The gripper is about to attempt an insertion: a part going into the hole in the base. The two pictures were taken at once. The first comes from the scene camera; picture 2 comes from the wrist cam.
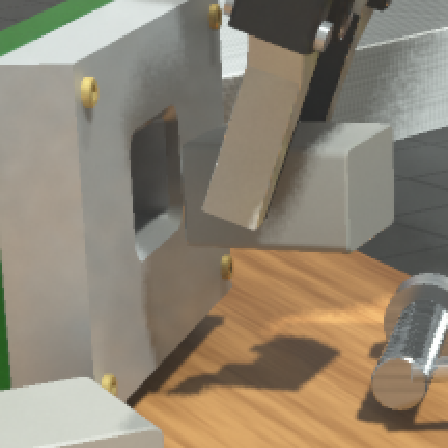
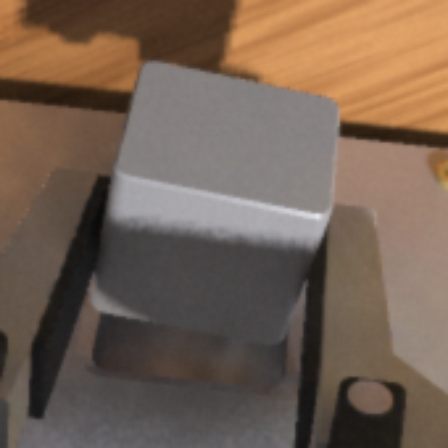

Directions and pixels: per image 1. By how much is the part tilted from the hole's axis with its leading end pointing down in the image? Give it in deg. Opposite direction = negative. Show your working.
Leading end at (210, 181)
20 mm back along its center line: (317, 185)
If it were straight, that would be at (321, 182)
The difference has a component of 3.0 px down in the image
At about 5.82 px/mm, that's 3.0 / 5.82 = 0.5 mm
Its rear end leans asin(0.5 / 20) = 1° that way, so its leading end points up in the image
Final answer: -1

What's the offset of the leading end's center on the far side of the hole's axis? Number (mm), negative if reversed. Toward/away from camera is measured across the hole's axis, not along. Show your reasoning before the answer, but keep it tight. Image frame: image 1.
Image 1: leading end at (210, 181), hole at (157, 181)
Image 2: leading end at (196, 268), hole at (196, 306)
Let g be the gap along the axis, d the offset away from image 1's camera, and s the offset downward in image 1
s ≈ 0.0 mm
In image 1 it looks 9.4 mm out along the axis: 0.96 g + 0.28 d = 9.4
In image 2 it looks -0.2 mm across the axis (right is positive): -0.95 d + 0.31 s = -0.2
Solving: g = 9.7 mm, d = 0.2 mm
Final answer: 0.2

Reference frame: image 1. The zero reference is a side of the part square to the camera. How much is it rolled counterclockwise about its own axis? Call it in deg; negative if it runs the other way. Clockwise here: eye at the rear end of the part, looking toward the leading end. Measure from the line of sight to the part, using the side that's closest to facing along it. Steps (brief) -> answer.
Across its leading end, its midline runs from (208, 132) to (212, 230)
Square to the camera, that would run from (212, 132) to (209, 231)
So it's rolled about 12° counterclockwise
Final answer: 12

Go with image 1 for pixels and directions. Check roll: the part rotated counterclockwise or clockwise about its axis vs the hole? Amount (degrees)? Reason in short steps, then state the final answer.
Across its leading end, its midline runs from (208, 132) to (212, 230)
Matched to the hole, that would run from (208, 132) to (213, 229)
So it's rolled about 1° clockwise
Final answer: 1° clockwise

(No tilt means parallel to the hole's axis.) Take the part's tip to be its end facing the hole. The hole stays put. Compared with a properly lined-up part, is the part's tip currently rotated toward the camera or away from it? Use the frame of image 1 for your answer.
The tip is rotated 7° away from the camera.

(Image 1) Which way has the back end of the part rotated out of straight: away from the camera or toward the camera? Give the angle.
Toward the camera, 7°
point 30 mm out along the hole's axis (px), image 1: (322, 182)
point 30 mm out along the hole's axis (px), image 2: (201, 178)
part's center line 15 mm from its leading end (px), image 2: (213, 204)
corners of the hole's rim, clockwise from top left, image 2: (115, 237), (295, 257), (285, 383), (87, 360)
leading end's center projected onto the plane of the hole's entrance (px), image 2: (194, 306)
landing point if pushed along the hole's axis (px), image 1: (157, 181)

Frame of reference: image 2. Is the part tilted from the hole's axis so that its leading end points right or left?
left

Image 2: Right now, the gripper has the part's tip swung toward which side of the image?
Left
